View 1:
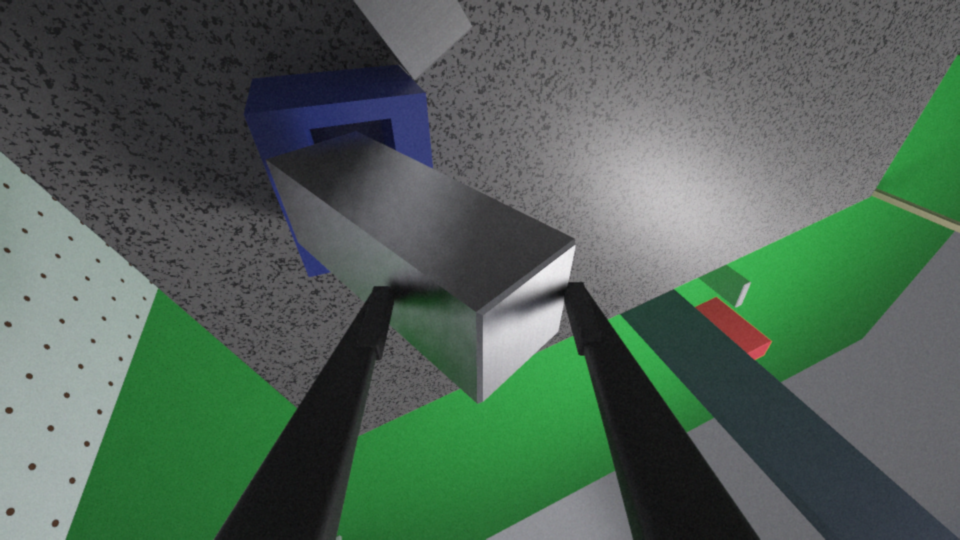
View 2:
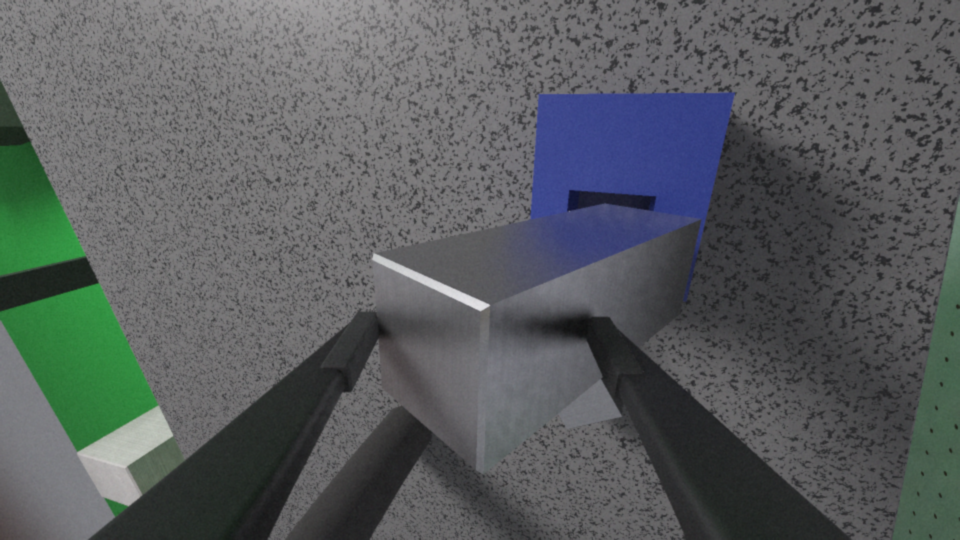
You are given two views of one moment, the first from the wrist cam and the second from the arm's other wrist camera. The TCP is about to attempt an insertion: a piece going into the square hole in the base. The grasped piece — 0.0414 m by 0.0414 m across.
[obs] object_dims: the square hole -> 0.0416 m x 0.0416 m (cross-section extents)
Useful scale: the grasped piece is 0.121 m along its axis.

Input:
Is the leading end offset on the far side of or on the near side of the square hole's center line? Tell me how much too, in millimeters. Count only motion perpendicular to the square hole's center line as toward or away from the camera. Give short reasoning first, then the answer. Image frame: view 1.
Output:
View 1: leading end at (325,186), square hole at (358,163)
View 2: leading end at (642,256), square hole at (605,233)
Let g be the gap along the axis, d the offset away from view 1's camera, and s the offset to the right in view 1
s ≈ -17.9 mm
In view 1 it looks 6.2 mm out along the axis: 0.4 g + 0.91 d + 0.09 s = 6.2
In view 2 it looks 5.6 mm out along the axis: 0.25 g - 0.96 d + 0.15 s = 5.6
Solving: g = 24.6 mm, d = -2.2 mm
So: 2.2 mm to the near side
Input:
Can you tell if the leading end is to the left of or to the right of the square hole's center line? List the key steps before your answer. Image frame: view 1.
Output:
Leading end at (325,186), square hole at (358,163)
Gap along the axis ≈ 25.0 mm
Pushed straight in, it lands at (321,165)
Its miss has a component of 35.9 px left
Scale that way ≈ 2.01 px/mm
Offset = 35.9 / 2.01 = 17.9 mm
So: Left
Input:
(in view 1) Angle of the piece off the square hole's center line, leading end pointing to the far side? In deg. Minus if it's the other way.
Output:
-1
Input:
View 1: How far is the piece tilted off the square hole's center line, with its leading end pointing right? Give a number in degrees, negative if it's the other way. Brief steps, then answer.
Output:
Leading end at (325,186)
50 mm back along its center line: (388,229)
If it were straight, that would be at (335,246)
The difference has a component of 55.3 px right
At about 2.69 px/mm, that's 55.3 / 2.69 = 20.6 mm
Its tail end leans asin(20.6 / 50) = 24° that way, so its leading end points left
So: -24
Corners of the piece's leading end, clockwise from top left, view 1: (268,160), (352,133), (369,207), (298,238)
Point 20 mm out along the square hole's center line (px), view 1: (363,179)
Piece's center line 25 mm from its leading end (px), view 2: (615,268)
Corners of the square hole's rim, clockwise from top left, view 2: (569,189), (656,196), (641,276), (561,265)
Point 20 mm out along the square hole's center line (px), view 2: (602,243)
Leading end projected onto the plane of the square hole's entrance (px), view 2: (641,241)
